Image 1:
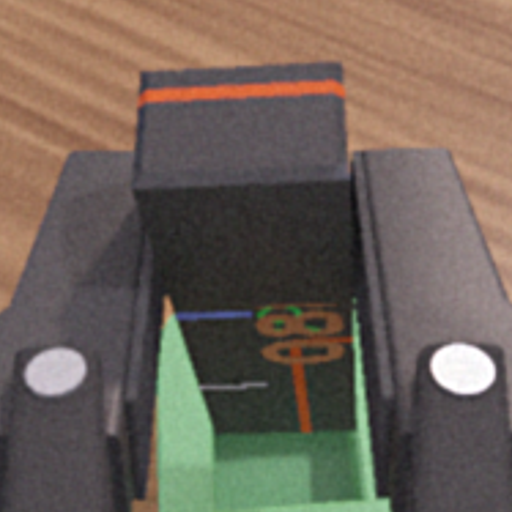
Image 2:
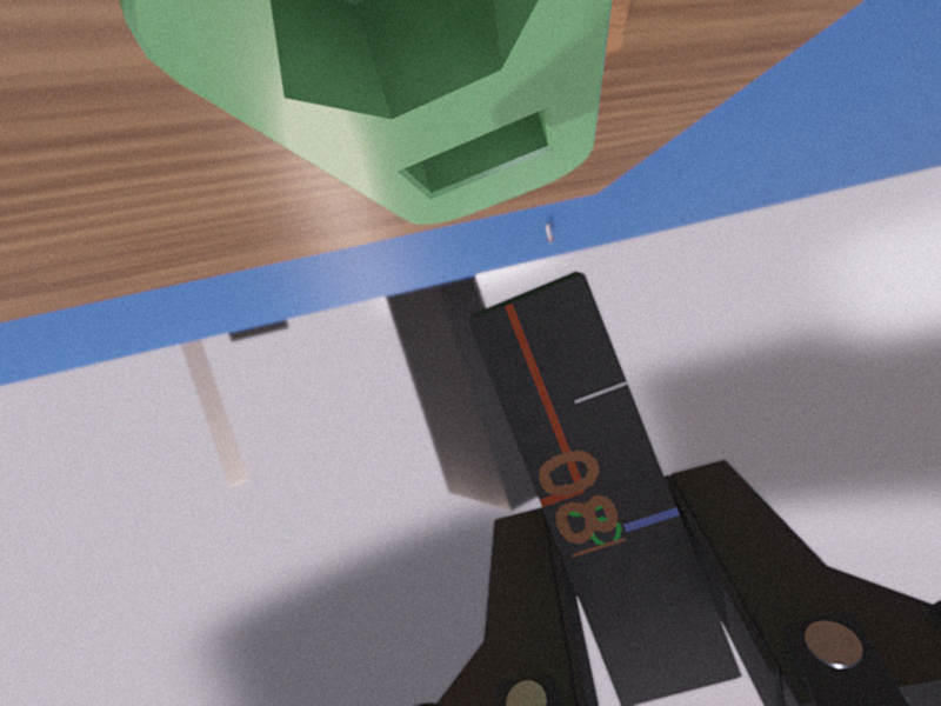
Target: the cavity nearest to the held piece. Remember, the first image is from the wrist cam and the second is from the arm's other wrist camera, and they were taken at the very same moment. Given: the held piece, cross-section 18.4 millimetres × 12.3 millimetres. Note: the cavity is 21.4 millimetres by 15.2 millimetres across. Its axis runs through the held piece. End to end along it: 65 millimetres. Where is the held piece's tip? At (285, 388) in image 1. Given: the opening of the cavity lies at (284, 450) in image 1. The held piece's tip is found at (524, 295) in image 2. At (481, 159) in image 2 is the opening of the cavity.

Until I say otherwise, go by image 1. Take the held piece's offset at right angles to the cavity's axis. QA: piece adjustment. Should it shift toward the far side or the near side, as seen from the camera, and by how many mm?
Near side, 1.0 mm
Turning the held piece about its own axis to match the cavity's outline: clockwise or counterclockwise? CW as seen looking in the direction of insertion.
counterclockwise
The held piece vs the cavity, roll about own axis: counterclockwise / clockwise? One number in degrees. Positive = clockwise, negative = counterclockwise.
4
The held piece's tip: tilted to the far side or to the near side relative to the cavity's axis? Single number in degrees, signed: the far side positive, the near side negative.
1
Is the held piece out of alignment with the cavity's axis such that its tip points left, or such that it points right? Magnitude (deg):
right, 4 degrees
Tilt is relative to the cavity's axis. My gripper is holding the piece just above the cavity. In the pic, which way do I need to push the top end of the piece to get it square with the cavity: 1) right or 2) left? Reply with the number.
1
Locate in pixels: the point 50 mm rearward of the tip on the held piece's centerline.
(254, 203)
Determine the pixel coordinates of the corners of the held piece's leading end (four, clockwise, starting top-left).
(224, 352), (345, 348), (349, 425), (222, 429)
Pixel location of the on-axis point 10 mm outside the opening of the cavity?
(285, 427)
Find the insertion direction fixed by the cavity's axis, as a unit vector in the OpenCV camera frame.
[0.02, 0.62, 0.78]
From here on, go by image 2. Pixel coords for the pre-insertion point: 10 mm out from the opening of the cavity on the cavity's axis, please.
(500, 221)
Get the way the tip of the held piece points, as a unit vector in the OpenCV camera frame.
[-0.37, -0.93, -0.02]
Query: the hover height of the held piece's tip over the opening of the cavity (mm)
22.1 mm
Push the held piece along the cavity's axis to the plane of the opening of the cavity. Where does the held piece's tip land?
(482, 161)
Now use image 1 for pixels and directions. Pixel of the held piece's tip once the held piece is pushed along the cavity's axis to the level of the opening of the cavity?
(284, 443)
